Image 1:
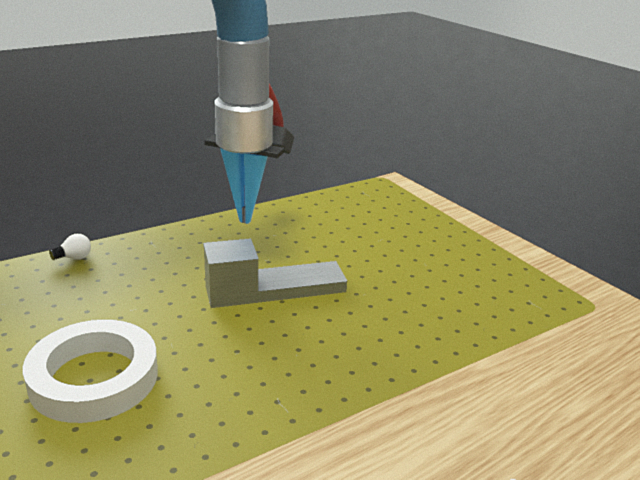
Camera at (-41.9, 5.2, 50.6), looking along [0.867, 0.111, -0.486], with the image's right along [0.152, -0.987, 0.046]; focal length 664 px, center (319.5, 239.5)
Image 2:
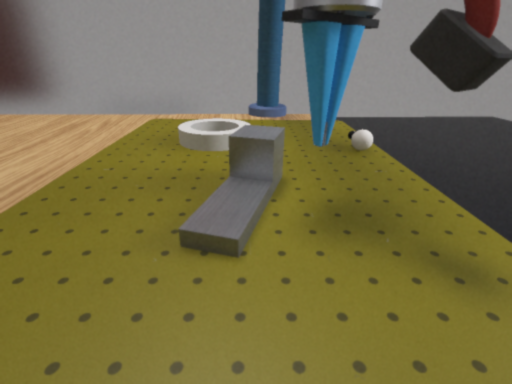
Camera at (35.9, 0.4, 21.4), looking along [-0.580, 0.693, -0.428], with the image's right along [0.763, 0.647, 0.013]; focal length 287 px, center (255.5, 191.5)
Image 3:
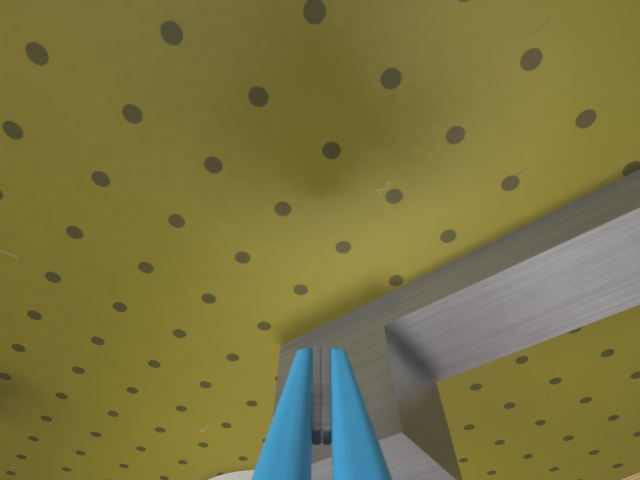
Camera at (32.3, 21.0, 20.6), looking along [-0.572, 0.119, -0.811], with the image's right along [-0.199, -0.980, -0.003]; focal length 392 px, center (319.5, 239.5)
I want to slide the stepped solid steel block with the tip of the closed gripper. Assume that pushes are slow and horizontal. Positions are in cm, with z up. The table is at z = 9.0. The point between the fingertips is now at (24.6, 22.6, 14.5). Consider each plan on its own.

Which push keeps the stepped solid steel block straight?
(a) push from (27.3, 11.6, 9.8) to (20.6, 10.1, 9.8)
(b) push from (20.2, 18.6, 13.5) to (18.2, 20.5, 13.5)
(b)
